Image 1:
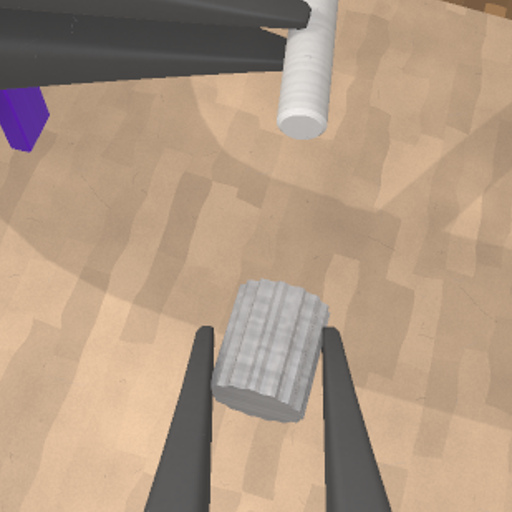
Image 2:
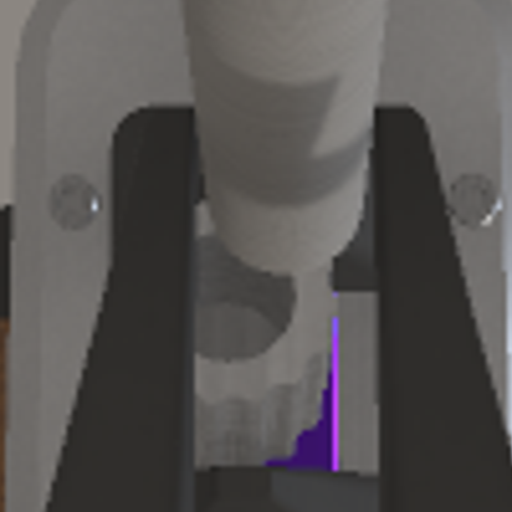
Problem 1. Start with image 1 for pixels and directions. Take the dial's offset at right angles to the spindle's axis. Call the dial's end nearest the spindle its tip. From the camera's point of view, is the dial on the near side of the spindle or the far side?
The far side.

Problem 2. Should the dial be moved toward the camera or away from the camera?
toward the camera

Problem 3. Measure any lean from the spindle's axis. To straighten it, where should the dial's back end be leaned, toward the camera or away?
It should be leaned toward the camera.

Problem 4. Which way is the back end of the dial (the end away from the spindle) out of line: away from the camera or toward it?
Away from the camera

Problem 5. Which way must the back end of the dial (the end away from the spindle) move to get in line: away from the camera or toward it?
Toward it

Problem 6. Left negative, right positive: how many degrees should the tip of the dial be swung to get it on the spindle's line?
-9.1°

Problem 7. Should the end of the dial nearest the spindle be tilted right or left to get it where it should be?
left
